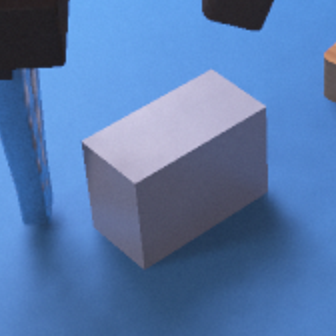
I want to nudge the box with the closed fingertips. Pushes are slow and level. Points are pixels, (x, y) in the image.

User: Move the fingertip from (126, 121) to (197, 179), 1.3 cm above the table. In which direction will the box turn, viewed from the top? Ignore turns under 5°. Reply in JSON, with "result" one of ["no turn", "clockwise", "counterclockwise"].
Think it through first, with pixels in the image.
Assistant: In the image, it goes mostly right.
The center of mass is at (178, 167). Projected to the push's height, it's at (180, 187).
The push's line passes above the center of mass.
Pushing right, above the center of mass, turns it clockwise.
Answer: {"result": "clockwise"}
